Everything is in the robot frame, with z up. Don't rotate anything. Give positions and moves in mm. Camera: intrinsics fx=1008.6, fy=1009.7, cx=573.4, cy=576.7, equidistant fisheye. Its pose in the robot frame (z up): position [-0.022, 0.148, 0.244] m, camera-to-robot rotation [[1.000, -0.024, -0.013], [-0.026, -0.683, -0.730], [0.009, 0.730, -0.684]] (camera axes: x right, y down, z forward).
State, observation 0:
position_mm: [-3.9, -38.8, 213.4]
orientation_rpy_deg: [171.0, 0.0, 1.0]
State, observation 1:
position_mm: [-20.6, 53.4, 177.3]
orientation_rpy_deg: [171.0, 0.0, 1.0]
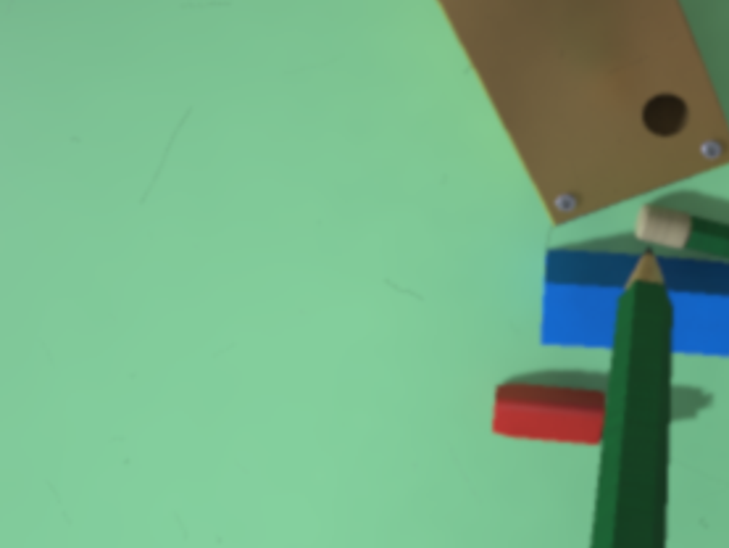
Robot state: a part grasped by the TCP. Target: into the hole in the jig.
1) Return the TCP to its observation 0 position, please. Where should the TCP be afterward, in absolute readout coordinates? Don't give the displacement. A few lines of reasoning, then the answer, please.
Now at [-20.6, 53.4, 177.3]
Move by [16.7, -92.2, 36.1]
x: -20.6 + 16.7 = -3.9
y: 53.4 - 92.2 = -38.8
z: 177.3 + 36.1 = 213.4
So: [-3.9, -38.8, 213.4]
